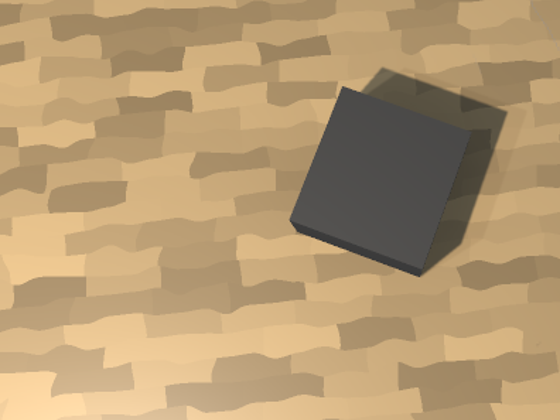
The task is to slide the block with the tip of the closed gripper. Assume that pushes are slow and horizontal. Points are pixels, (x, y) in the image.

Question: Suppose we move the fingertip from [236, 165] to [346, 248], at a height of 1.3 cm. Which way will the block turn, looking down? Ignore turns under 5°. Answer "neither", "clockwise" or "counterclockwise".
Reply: counterclockwise
